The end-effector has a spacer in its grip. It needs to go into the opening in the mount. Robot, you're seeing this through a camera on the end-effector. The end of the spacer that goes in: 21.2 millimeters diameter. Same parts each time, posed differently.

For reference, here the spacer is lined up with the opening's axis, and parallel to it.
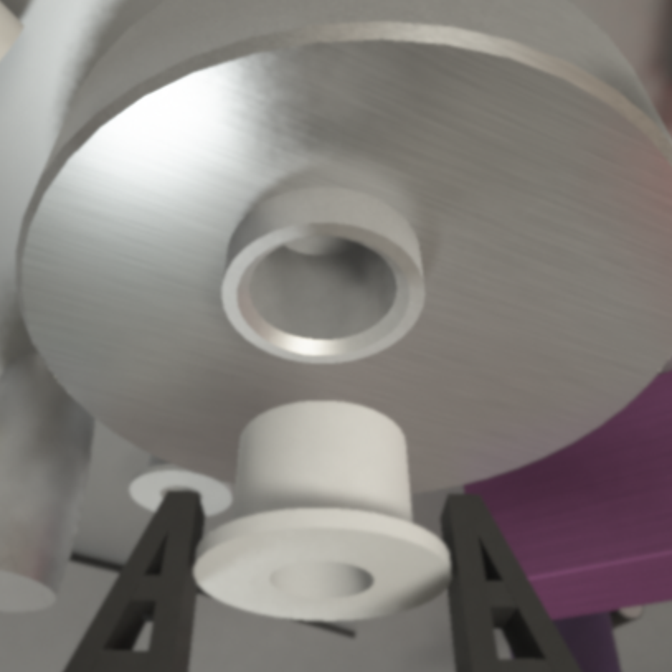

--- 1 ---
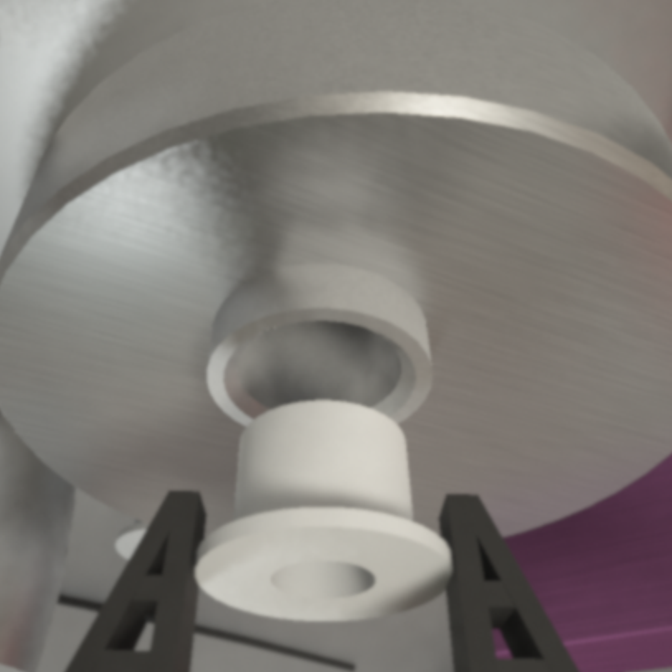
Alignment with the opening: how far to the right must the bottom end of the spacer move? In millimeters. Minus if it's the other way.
-0.4
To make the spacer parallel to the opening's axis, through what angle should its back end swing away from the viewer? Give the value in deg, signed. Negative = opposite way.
0

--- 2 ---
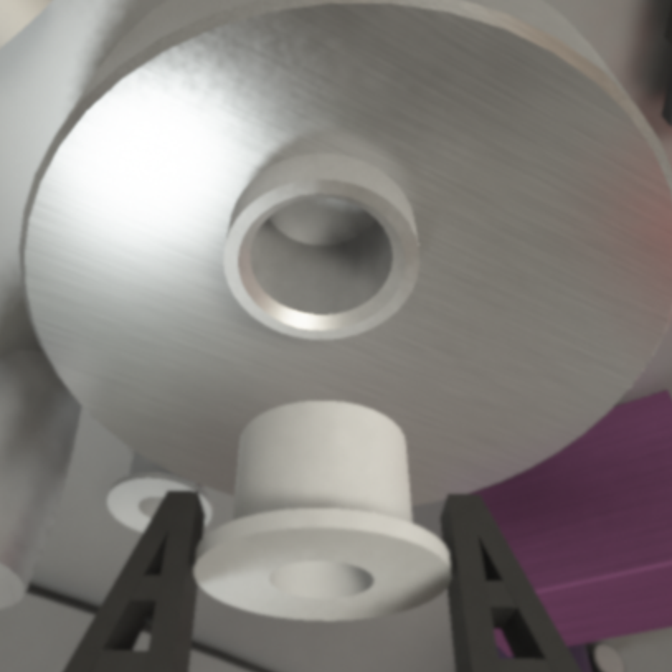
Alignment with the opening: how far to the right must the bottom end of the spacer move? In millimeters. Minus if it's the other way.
-0.6
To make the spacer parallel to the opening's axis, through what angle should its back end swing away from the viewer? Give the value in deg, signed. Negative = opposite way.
-7

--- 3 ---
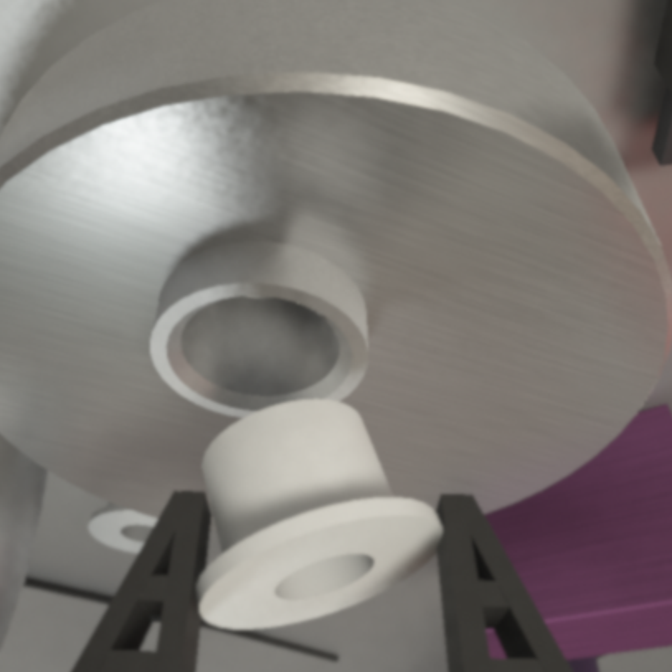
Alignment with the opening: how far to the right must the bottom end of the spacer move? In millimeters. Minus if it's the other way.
-4.1

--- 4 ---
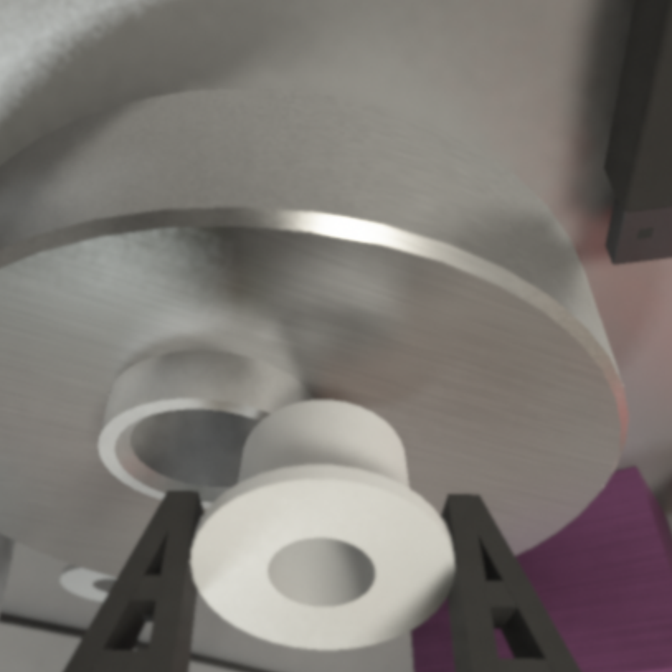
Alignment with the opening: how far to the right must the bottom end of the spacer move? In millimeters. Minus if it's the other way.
-15.4
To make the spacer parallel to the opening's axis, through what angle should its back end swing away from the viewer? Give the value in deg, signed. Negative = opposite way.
17

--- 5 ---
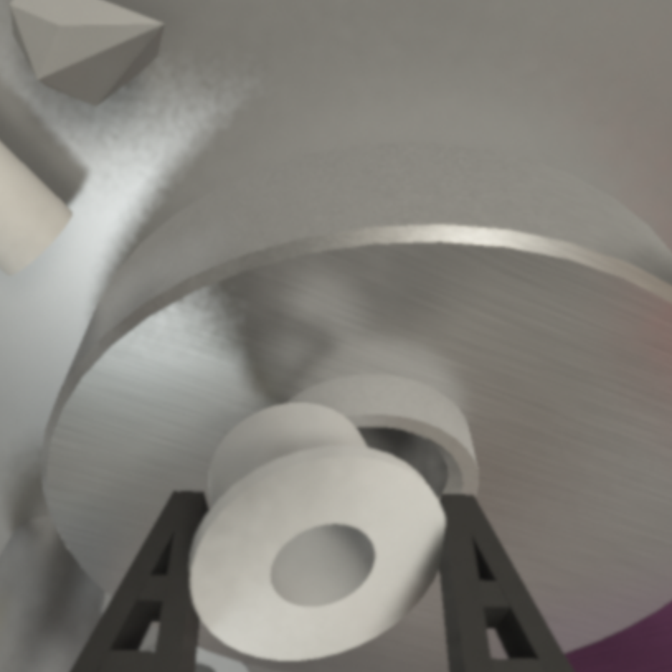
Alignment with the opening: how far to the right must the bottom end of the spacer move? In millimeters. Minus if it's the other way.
10.9
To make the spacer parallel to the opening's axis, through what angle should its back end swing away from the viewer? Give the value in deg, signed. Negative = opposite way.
14

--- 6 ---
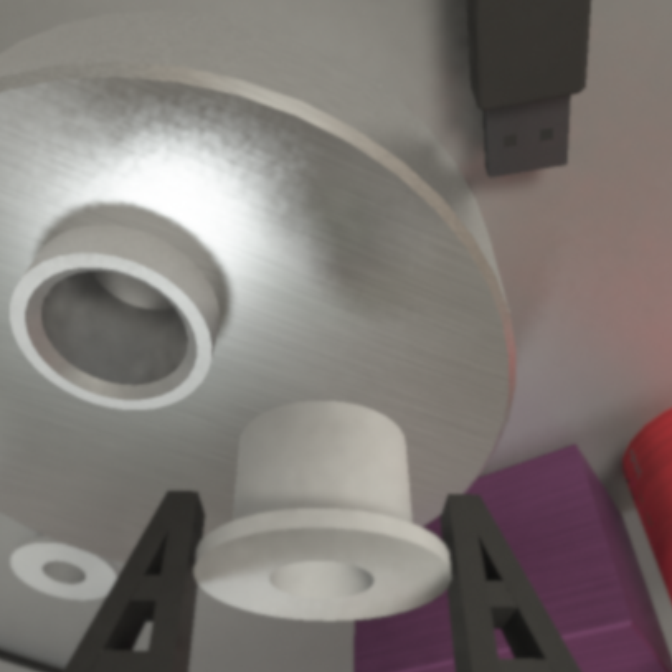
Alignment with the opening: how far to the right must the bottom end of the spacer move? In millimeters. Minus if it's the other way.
-31.8
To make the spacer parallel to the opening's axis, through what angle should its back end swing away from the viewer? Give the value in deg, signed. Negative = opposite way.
-9

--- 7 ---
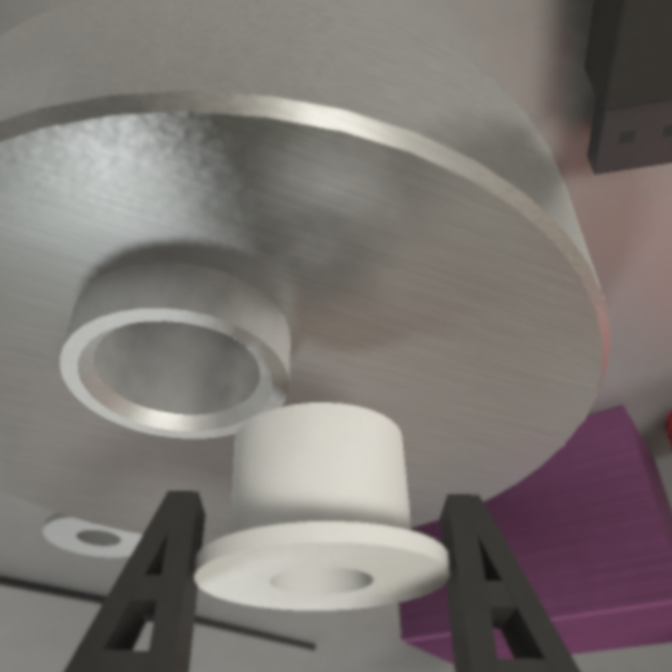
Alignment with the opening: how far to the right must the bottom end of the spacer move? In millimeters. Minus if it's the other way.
-19.1
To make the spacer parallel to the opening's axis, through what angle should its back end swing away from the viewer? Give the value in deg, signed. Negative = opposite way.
-3
